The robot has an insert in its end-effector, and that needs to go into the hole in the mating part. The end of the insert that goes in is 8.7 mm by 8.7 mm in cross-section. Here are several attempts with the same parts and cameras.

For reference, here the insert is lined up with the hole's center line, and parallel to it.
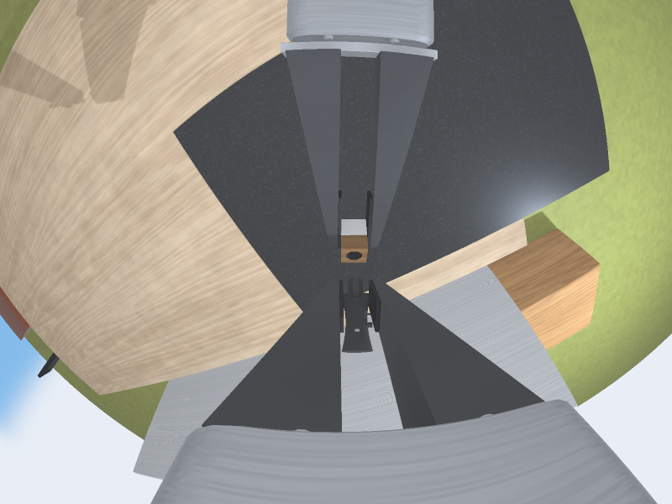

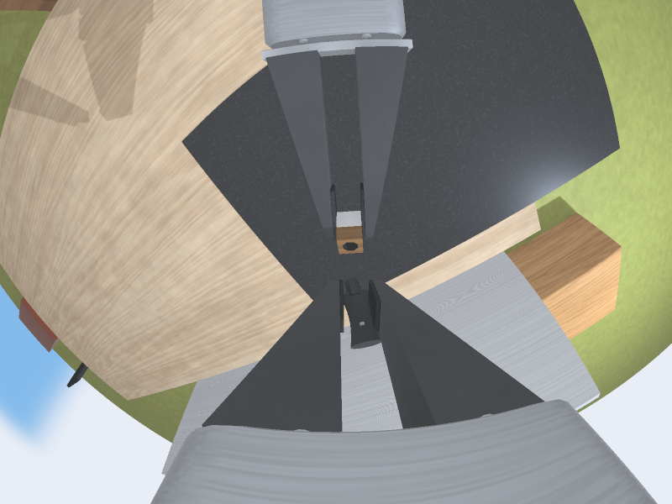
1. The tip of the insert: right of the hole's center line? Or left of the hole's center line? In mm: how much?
0.0 mm
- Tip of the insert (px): [351, 282]

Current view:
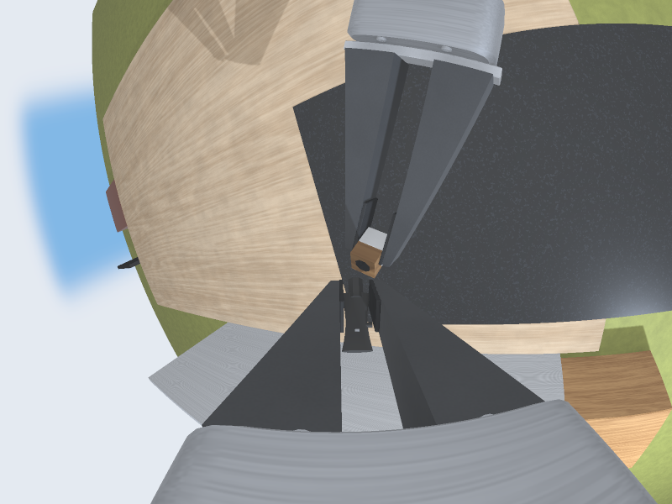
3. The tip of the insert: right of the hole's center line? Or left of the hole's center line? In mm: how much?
Right, 1.1 mm
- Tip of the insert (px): [355, 280]

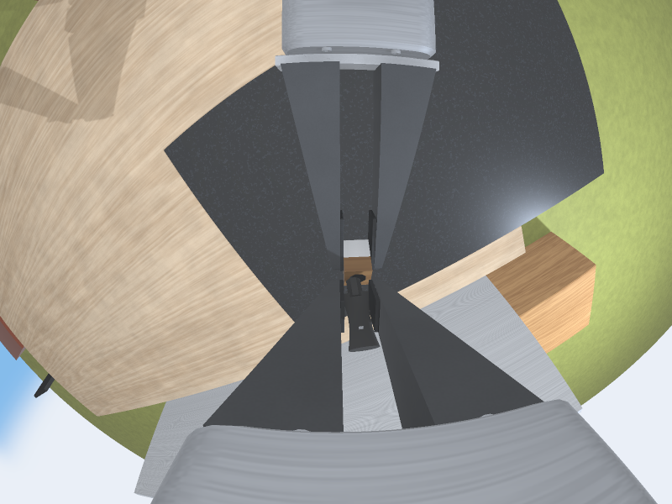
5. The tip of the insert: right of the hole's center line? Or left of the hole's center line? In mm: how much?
Left, 3.0 mm
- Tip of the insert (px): [353, 281]

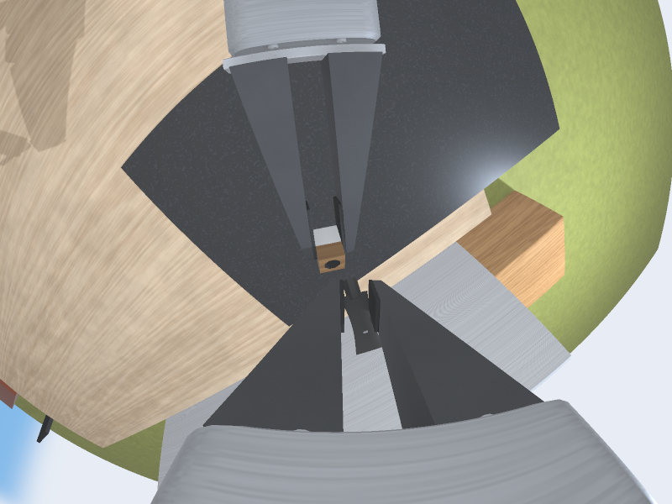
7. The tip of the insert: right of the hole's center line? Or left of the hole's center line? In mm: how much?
Right, 7.5 mm
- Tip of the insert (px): [349, 280]

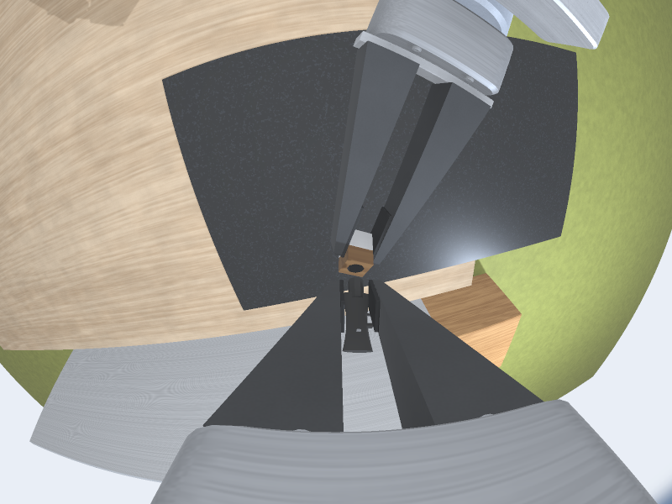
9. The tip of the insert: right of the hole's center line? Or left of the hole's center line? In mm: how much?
Left, 0.1 mm
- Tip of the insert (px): [355, 280]

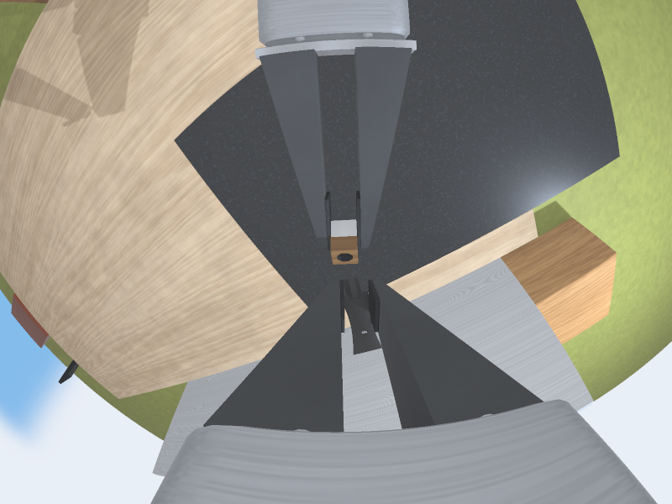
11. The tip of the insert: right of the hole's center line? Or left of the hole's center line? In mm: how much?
Right, 3.1 mm
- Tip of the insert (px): [350, 279]

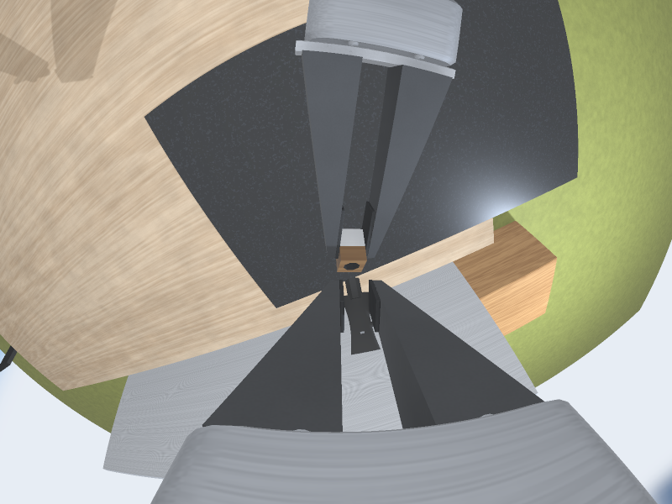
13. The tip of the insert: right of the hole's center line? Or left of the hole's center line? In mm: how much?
Left, 0.6 mm
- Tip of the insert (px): [351, 279]
